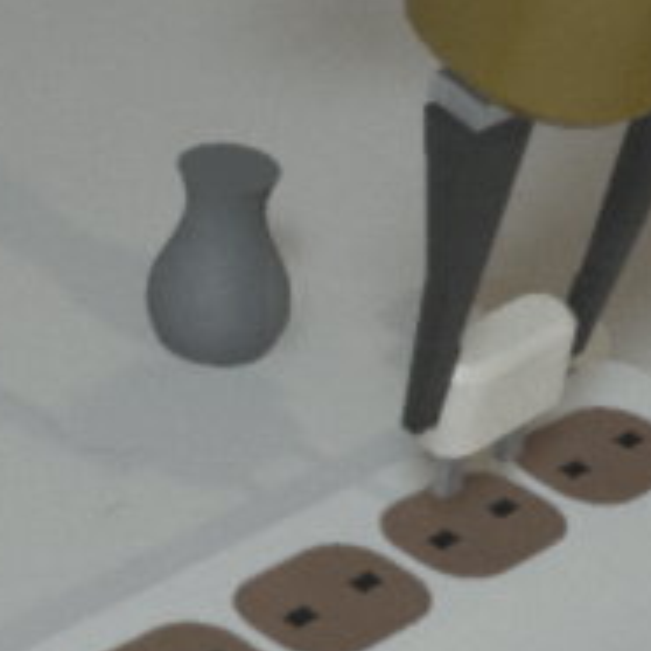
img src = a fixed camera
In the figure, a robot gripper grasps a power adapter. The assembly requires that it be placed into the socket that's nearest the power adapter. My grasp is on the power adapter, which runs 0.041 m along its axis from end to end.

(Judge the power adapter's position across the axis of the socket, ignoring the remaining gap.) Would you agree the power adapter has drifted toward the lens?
No
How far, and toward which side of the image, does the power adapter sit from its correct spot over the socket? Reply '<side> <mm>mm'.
left 1.5mm
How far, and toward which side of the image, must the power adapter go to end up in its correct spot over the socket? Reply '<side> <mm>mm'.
right 1.5mm
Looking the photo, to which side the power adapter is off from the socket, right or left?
Left
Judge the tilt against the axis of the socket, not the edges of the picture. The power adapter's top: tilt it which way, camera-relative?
Away from the camera.
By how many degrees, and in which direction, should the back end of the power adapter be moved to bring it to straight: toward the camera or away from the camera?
4°, away from the camera
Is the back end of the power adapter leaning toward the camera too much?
Yes
